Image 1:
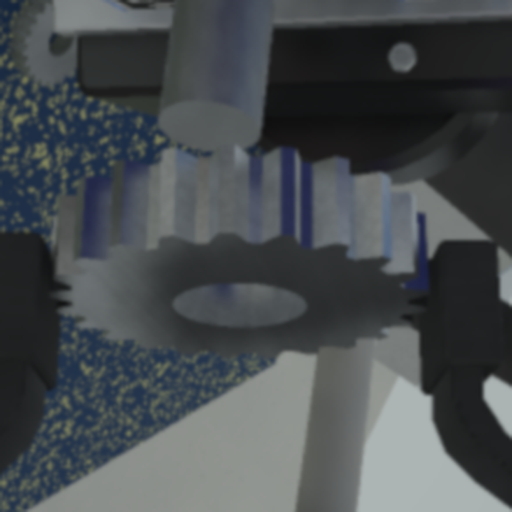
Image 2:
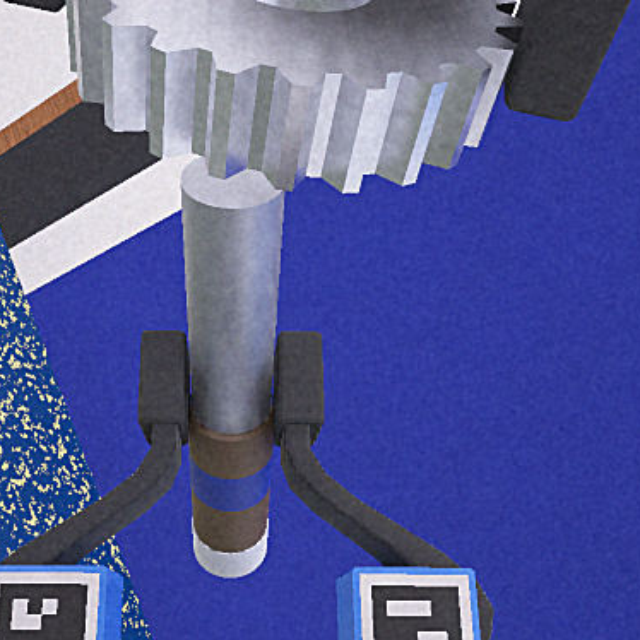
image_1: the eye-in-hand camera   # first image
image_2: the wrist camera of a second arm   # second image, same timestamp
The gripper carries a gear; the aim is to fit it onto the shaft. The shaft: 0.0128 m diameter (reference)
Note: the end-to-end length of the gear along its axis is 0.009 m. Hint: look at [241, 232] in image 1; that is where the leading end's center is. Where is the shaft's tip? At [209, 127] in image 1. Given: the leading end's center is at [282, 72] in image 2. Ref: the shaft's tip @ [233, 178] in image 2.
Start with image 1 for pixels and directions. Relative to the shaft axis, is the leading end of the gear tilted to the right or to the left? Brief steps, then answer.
Leading end at [241, 232]
10 mm back along its center line: [239, 310]
If it were straight, that would be at [232, 310]
The difference has a component of 7.7 px to the right
At about 8.44 px/mm, that's 7.7 / 8.44 = 0.9 mm
Its back end leans asin(0.9 / 10) = 5° that way, so its leading end points to the left
=> left

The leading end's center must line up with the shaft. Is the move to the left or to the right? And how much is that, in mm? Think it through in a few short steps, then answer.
Leading end at [241, 232], shaft at [209, 127]
Gap along the axis ≈ 13.5 mm
Pushed straight on, it lands at [252, 131]
Its miss has a component of 43.2 px to the right
Scale that way ≈ 8.05 px/mm
Offset = 43.2 / 8.05 = 5.4 mm
=> left, 5.4 mm
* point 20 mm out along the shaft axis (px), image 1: [190, 278]
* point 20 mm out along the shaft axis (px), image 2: [234, 2]
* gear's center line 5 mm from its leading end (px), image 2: [290, 24]
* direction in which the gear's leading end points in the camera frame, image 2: [-0.10, 0.64, 0.76]
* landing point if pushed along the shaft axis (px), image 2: [276, 184]
